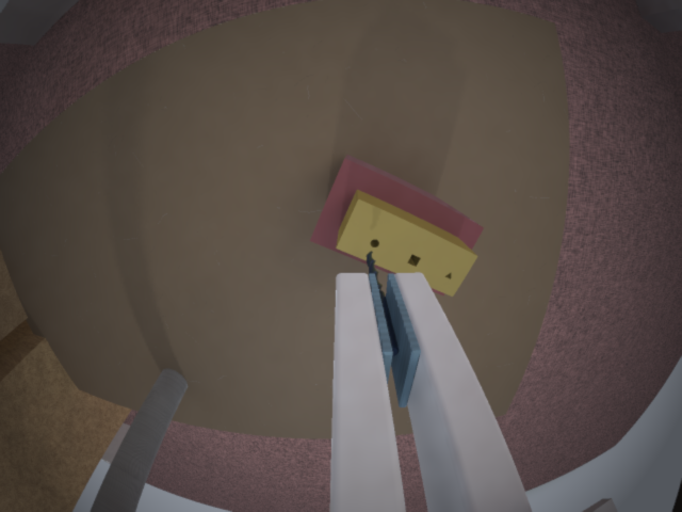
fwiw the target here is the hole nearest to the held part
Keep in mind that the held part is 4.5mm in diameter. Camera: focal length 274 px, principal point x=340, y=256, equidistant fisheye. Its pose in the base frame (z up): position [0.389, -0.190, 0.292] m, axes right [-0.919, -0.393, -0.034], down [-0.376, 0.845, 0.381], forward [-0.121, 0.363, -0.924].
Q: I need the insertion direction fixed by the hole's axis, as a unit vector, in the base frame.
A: [0.00, 0.00, -1.00]
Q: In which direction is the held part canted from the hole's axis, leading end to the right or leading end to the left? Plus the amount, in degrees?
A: 2 deg left
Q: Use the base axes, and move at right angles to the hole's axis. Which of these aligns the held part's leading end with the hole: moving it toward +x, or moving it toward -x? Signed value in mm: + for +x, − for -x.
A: -2
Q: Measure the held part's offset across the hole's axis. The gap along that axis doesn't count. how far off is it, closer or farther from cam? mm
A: farther, 2 mm
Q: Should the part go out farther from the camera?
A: No
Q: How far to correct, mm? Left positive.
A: -4 mm
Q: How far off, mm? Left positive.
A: 4 mm
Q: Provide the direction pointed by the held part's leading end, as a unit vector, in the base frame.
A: [0.04, -0.01, -1.00]
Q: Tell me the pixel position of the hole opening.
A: x=374, y=243
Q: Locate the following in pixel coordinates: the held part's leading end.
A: x=369, y=254
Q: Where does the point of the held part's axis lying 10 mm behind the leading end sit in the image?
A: x=371, y=262
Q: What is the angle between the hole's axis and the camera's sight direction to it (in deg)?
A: 20
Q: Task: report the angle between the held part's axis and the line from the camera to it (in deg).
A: 24
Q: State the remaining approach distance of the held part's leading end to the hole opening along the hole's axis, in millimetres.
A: 9 mm
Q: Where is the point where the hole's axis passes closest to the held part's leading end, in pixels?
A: x=376, y=249
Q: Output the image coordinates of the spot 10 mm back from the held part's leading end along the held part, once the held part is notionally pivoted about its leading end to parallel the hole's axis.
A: x=370, y=262
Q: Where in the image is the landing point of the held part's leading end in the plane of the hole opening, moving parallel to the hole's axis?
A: x=368, y=247
